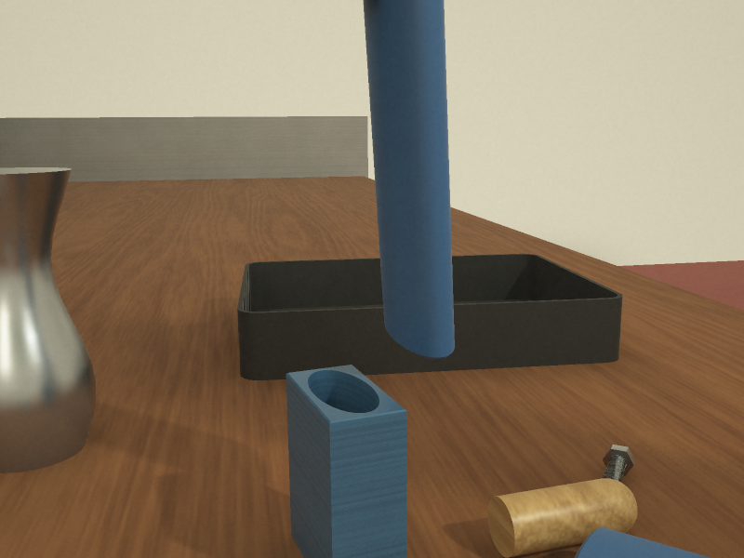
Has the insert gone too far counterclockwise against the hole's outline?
No
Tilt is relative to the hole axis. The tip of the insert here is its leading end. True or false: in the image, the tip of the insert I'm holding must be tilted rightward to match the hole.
False
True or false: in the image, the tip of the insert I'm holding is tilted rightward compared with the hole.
True
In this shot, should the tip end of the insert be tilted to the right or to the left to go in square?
It should be tilted to the left.
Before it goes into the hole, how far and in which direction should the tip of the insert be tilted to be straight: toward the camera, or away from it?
9° toward the camera
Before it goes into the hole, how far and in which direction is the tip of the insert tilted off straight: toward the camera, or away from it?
9° away from the camera
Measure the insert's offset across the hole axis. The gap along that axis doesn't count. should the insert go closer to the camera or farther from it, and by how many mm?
closer to the camera, 16 mm
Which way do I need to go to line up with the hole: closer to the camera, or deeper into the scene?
Closer to the camera.
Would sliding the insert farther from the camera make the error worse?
Yes
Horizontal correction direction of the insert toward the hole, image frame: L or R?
L
